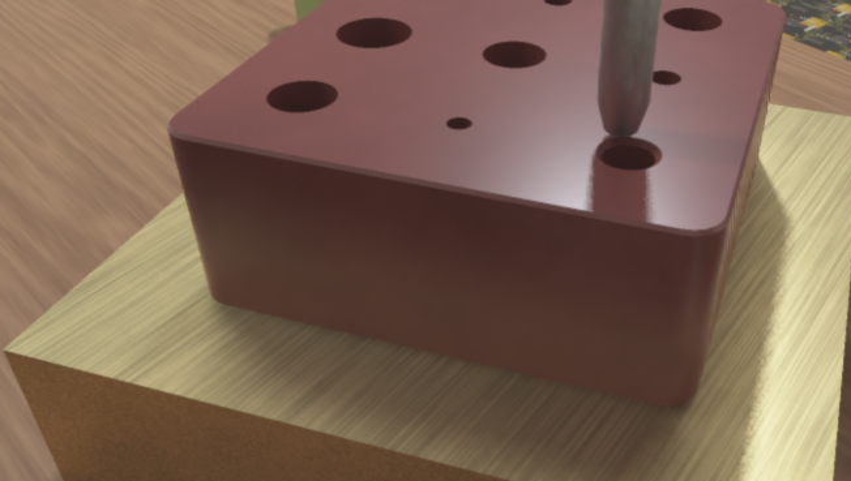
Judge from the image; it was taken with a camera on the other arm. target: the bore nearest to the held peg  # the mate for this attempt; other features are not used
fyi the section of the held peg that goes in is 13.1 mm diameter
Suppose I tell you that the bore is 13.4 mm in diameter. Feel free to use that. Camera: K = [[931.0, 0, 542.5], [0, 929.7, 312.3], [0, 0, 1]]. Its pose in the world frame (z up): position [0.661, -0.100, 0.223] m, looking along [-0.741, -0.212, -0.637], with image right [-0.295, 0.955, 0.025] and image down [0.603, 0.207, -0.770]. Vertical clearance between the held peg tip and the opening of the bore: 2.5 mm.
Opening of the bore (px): [628, 153]
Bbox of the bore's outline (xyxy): [602, 139, 656, 167]
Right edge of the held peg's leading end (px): [638, 129]
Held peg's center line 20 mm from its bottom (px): [627, 52]
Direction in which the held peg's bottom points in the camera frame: [-0.03, 0.77, 0.64]
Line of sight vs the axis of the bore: 60.4°
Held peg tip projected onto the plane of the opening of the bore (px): [620, 137]
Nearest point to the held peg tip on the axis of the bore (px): [629, 143]
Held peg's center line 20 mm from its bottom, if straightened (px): [627, 52]

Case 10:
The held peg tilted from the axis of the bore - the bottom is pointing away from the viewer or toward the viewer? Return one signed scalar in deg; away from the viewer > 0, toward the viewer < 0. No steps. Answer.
0.0

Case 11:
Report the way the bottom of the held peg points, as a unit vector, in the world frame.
[0.00, 0.00, -1.00]

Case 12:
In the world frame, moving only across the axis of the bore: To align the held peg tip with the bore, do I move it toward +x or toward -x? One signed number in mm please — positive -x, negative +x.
-7.1

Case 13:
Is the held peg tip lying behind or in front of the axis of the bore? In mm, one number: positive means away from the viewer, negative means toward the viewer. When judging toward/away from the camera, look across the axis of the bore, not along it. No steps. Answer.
7.7

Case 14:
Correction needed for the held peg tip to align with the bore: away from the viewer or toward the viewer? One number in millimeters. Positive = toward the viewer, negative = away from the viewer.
7.7

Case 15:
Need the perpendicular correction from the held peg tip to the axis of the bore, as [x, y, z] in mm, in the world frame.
[7.1, 3.9, 0.0]
